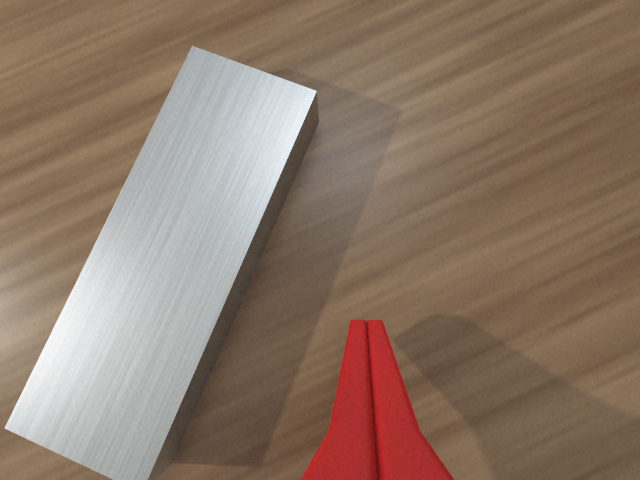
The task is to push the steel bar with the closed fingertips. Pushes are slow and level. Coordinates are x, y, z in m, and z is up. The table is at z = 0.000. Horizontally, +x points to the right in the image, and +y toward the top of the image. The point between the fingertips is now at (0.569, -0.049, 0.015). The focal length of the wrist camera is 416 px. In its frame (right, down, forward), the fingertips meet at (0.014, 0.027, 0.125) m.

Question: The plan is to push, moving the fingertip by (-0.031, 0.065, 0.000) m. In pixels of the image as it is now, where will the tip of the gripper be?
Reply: (265, 128)

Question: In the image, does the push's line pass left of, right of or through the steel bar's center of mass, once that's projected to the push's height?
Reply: Right of it

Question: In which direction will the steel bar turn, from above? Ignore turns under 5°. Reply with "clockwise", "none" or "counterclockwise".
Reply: counterclockwise

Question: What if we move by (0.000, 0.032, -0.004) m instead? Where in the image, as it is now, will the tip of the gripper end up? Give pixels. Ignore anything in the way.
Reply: (362, 228)

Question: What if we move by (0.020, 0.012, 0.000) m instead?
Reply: (431, 292)
